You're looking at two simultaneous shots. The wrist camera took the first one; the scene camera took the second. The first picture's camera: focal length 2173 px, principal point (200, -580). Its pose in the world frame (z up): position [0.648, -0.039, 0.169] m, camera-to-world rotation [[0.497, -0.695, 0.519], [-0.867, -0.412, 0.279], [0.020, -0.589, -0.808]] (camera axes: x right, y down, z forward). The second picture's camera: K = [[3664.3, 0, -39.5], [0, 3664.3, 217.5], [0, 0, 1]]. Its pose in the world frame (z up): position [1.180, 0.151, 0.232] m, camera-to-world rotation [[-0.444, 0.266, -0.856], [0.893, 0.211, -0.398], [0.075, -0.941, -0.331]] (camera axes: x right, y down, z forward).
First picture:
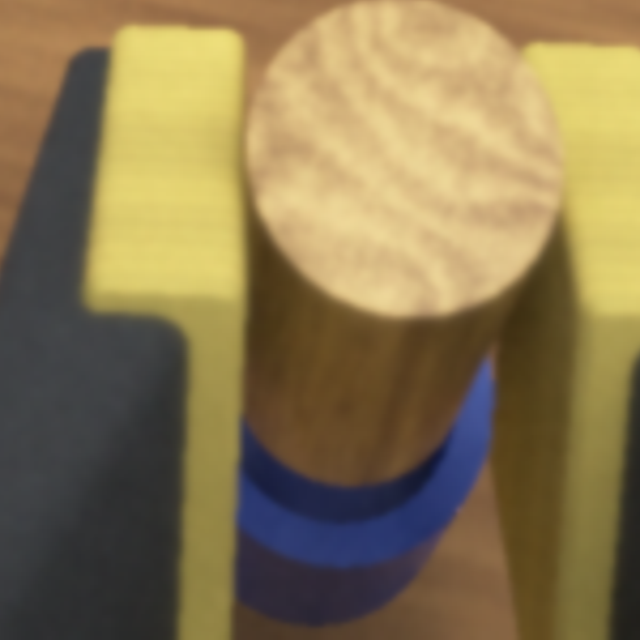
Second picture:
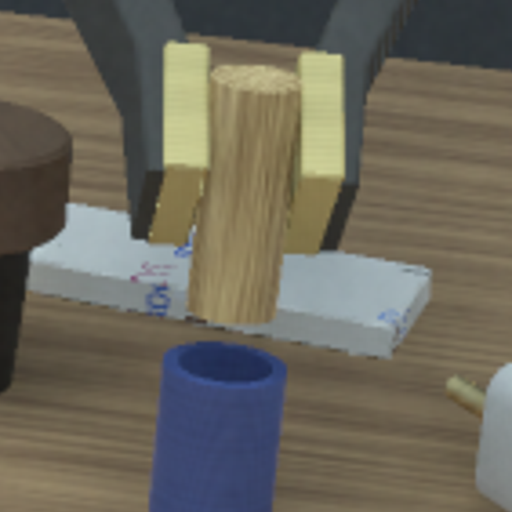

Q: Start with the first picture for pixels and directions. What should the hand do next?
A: It's lined up and straight, so slide it straight in.
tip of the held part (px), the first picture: (347, 354)
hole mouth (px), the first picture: (336, 390)
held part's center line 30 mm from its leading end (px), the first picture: (391, 200)
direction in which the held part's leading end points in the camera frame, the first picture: [-0.01, 0.59, 0.81]
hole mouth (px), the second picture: (225, 364)
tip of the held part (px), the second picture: (231, 309)
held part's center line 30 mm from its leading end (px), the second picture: (251, 124)
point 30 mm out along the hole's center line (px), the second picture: (244, 182)
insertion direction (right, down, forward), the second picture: [-0.07, 0.94, 0.33]
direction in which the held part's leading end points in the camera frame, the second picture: [-0.08, 0.94, 0.33]
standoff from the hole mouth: 9.2 mm
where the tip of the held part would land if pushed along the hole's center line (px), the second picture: (225, 364)
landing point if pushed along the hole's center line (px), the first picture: (336, 390)
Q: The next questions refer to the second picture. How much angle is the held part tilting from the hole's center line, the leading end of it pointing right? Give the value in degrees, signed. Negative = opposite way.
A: 0
